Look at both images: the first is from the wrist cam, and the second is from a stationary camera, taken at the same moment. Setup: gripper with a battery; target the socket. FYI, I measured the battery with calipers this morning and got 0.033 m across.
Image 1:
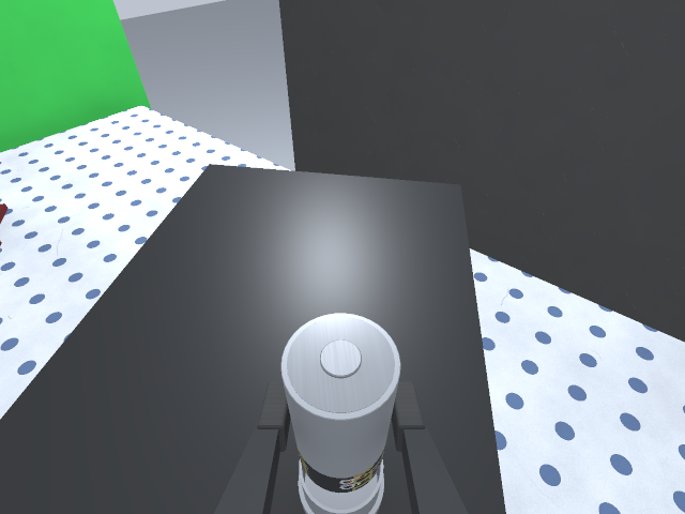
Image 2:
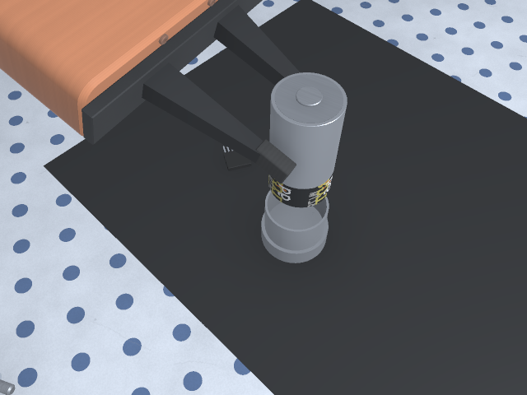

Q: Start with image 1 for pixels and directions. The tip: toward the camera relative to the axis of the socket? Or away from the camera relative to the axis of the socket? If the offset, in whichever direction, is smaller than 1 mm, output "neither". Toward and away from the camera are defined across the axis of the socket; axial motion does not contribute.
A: neither
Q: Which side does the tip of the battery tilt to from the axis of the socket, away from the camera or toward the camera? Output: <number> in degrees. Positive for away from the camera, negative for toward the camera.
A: 0
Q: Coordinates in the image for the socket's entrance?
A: (341, 463)
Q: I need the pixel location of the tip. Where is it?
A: (341, 444)
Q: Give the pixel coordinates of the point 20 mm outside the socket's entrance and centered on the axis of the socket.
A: (341, 445)
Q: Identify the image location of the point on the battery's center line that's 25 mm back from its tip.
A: (341, 416)
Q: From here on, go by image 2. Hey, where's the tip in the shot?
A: (299, 182)
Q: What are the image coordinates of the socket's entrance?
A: (296, 204)
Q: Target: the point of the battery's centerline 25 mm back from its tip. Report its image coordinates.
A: (302, 151)
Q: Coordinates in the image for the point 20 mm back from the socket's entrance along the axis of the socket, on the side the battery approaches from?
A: (299, 183)
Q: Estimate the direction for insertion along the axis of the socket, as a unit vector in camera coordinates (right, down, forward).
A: [0.00, 0.57, 0.82]
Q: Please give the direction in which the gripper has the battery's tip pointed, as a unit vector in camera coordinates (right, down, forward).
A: [-0.01, 0.57, 0.82]
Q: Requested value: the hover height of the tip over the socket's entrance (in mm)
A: 20.9 mm
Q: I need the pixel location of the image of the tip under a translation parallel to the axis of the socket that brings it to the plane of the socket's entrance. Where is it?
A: (297, 204)
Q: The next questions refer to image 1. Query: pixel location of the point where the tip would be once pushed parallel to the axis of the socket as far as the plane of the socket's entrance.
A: (341, 463)
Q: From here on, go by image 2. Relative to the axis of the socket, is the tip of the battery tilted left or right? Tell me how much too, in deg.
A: 0 degrees
